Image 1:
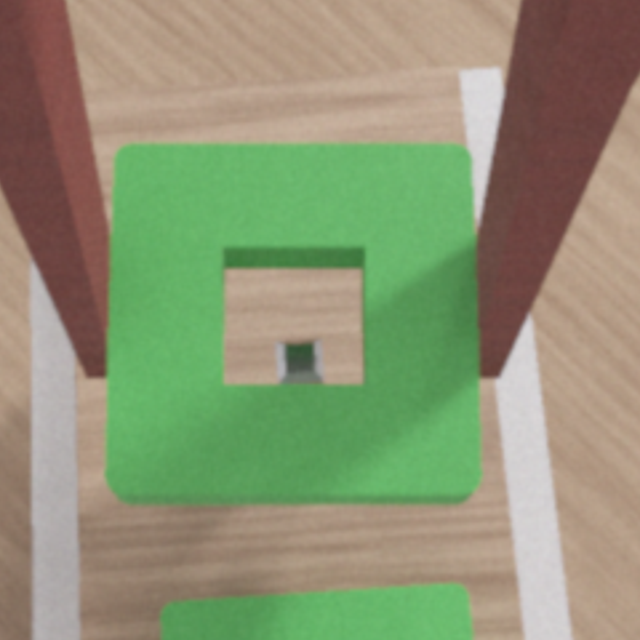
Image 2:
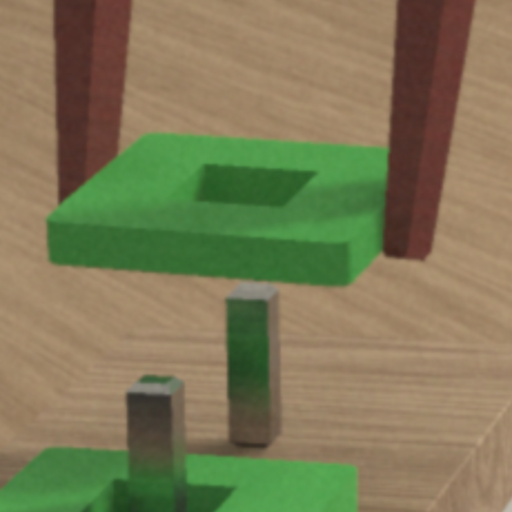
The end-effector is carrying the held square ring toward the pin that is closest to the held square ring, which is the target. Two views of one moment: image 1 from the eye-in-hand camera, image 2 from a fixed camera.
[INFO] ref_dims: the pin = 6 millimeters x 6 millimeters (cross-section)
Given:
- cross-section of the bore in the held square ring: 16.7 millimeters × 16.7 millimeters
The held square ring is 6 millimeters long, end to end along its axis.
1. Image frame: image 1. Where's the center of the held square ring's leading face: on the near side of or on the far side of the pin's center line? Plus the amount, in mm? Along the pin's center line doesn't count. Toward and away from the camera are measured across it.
0.5 mm to the near side
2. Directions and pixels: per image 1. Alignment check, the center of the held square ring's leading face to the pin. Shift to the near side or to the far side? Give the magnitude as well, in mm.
0.5 mm to the far side
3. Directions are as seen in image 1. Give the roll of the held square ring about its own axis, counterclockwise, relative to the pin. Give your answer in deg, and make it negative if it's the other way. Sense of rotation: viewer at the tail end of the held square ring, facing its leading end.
-4
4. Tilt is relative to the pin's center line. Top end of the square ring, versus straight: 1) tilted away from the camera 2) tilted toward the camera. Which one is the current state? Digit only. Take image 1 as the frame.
2
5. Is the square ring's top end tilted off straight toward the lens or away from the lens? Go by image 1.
Toward the lens, 4 degrees.
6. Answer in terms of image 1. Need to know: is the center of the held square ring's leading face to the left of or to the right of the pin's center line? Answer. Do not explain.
left
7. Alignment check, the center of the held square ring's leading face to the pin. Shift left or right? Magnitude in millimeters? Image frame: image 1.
0.8 mm right
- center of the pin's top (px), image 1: (299, 357)
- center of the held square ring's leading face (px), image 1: (293, 333)
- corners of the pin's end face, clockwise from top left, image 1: (283, 344), (314, 342), (316, 371), (285, 373)
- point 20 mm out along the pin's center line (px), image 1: (298, 282)
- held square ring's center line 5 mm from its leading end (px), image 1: (293, 318)
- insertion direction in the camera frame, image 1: [0.01, 0.23, 0.97]
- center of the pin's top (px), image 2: (251, 286)
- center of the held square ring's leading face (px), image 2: (244, 228)
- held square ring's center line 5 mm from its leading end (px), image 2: (243, 194)
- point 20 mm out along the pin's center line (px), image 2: (248, 145)
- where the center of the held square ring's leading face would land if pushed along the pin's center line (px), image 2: (245, 287)
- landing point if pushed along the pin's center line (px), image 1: (294, 361)
